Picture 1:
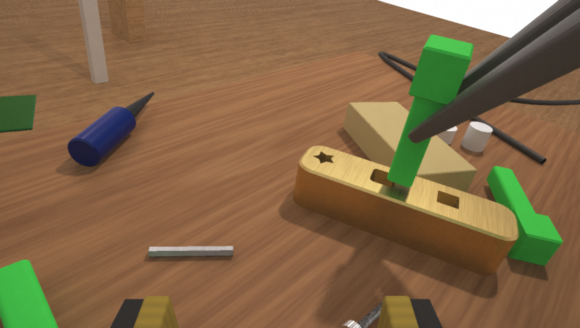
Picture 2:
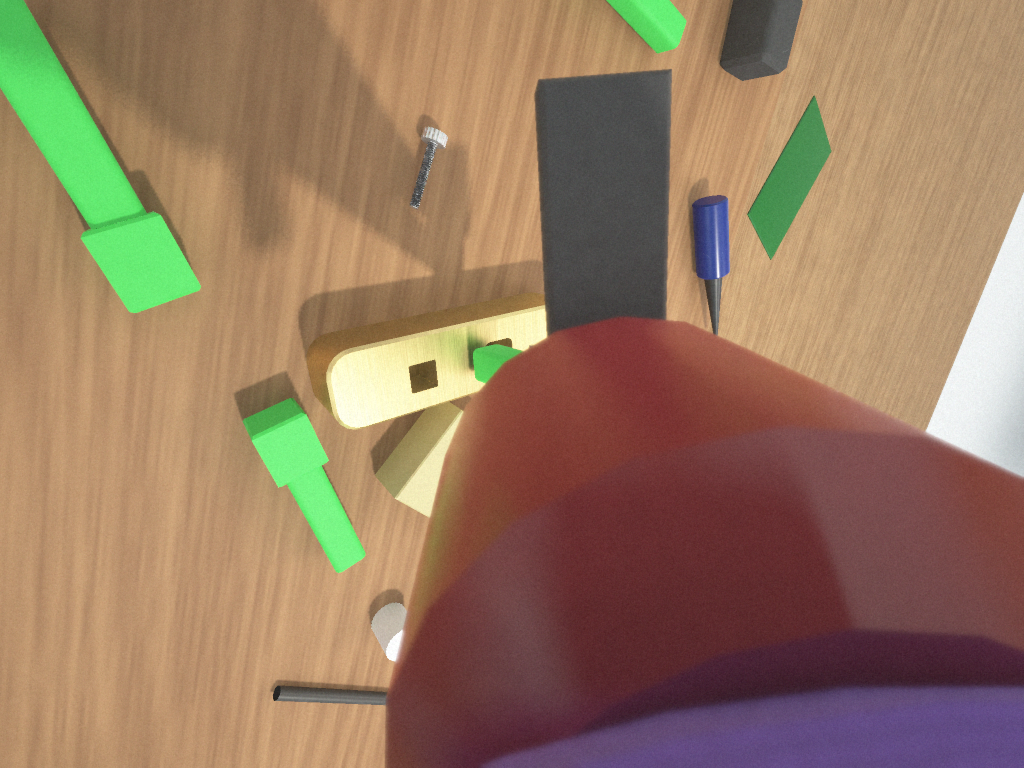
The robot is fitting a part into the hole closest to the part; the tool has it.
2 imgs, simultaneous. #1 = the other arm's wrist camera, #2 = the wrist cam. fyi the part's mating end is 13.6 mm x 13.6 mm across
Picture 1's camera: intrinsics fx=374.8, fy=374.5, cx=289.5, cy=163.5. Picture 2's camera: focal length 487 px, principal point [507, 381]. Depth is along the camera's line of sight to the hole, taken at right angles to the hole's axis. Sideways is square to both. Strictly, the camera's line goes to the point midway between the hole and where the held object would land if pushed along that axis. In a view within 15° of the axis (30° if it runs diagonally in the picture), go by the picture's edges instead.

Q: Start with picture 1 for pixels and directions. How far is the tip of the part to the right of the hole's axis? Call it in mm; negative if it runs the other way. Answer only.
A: 8.6
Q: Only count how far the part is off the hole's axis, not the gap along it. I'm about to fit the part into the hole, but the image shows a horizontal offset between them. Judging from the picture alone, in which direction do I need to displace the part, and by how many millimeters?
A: Left, 8.6 mm.
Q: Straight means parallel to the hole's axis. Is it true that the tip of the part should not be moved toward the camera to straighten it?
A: No
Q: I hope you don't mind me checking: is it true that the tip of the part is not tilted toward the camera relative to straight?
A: Yes
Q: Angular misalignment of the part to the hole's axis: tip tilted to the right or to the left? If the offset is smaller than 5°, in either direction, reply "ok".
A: ok
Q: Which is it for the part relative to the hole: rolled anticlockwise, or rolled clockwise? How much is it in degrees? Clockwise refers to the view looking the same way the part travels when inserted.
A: Clockwise, 2°
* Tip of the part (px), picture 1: [401, 176]
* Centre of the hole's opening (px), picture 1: [383, 177]
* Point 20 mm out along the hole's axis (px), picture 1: [393, 147]
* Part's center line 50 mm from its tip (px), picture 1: [431, 95]
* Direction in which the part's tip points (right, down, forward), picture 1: [-0.10, 0.78, 0.62]
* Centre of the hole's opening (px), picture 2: [499, 355]
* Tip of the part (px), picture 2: [488, 362]
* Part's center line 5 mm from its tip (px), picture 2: [495, 364]
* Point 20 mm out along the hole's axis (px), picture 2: [528, 368]
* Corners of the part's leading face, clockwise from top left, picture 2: [472, 349], [500, 343], [503, 375], [475, 382]
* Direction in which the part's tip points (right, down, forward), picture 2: [-0.58, -0.20, 0.79]
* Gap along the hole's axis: 4.4 mm
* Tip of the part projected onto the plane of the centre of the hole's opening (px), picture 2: [482, 359]
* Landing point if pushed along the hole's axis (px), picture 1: [398, 183]
